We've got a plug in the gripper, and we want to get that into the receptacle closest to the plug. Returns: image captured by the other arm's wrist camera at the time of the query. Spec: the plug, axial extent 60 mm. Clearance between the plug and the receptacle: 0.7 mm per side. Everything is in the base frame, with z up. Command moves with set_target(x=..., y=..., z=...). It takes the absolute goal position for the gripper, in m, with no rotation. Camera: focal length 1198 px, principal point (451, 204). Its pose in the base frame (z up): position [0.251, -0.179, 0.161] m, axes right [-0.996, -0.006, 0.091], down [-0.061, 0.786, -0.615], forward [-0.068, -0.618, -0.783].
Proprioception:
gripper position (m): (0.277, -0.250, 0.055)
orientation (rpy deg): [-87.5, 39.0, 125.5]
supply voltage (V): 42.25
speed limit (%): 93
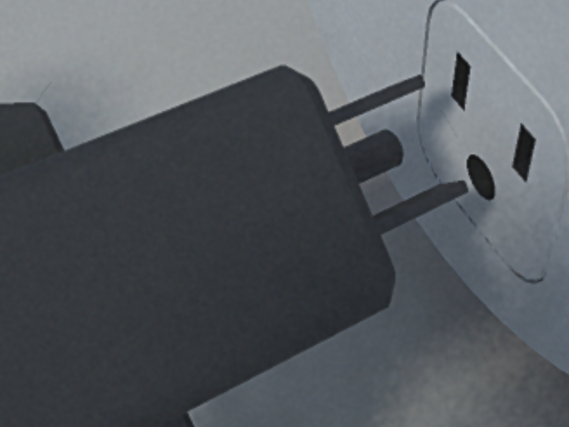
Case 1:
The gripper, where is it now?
(0.277, -0.250, 0.055)
